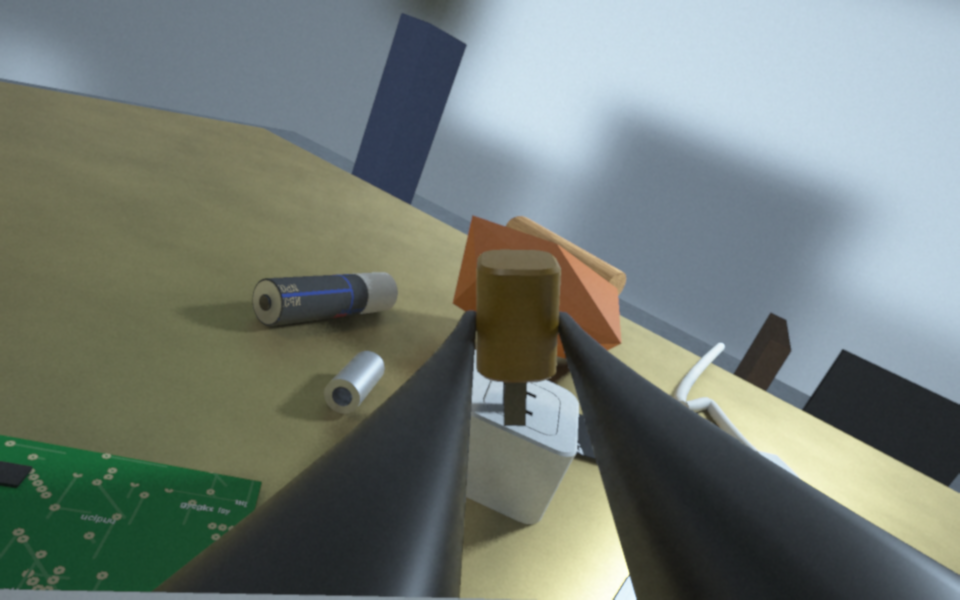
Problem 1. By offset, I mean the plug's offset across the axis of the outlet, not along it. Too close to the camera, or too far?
Too close.
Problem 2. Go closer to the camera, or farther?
Farther.
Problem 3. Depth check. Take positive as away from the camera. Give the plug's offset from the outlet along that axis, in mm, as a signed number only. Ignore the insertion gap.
-15
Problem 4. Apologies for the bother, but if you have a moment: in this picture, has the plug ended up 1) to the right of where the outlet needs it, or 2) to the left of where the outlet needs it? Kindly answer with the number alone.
2
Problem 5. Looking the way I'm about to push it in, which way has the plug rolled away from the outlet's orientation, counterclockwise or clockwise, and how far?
Counterclockwise, 9.9°.
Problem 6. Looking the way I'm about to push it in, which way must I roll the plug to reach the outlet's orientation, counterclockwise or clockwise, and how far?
Clockwise, 9.9°.
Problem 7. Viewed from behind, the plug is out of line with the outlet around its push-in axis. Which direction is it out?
Counterclockwise
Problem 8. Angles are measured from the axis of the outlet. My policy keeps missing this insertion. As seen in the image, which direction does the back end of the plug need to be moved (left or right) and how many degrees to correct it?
Right, 20.9 degrees
